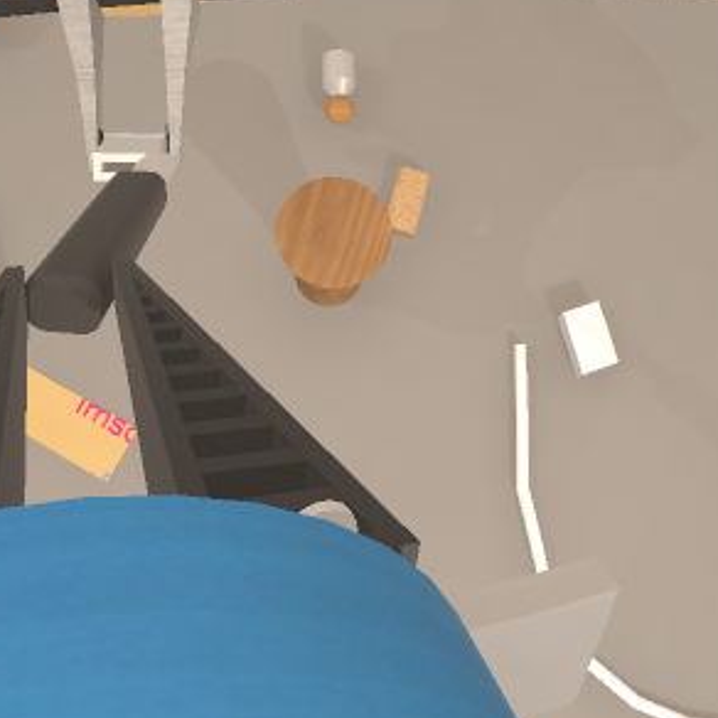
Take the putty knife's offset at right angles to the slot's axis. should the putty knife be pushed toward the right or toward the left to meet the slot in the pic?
toward the left
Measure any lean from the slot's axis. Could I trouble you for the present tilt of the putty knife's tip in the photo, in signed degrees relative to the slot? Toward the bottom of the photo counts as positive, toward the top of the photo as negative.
-2°
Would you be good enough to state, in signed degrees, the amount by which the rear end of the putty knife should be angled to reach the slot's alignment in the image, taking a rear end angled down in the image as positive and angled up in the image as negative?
-2°
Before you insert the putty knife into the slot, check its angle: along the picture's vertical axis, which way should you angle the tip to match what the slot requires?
Down
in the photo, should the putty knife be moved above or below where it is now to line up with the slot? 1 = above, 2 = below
2
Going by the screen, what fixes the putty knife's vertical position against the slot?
Bring it lower
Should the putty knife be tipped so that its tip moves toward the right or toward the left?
Its tip should move toward the left.
